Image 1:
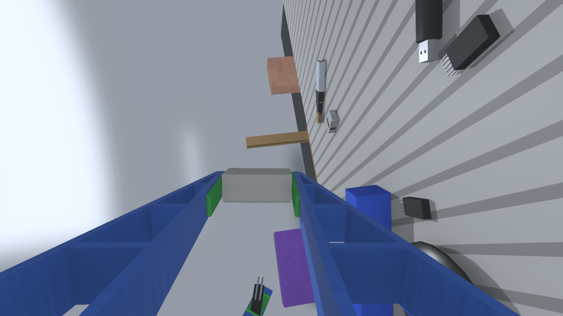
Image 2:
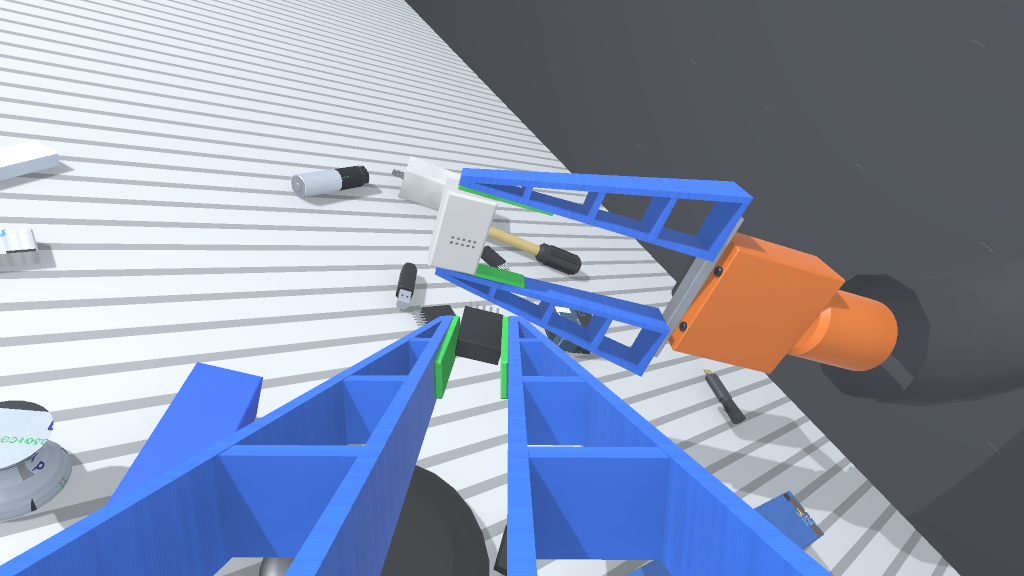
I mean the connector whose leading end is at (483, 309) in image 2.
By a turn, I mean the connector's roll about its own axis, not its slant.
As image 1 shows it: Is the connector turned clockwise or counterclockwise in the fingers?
Counterclockwise
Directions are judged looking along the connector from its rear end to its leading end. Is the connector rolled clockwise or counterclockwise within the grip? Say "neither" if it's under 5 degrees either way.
Clockwise
